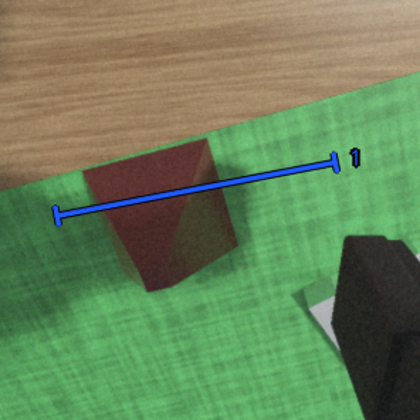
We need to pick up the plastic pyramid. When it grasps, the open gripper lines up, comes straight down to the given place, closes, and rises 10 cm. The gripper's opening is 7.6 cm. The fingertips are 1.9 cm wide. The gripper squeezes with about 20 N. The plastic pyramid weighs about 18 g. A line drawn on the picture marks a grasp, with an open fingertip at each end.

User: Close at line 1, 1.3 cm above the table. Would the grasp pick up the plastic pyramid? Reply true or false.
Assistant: true
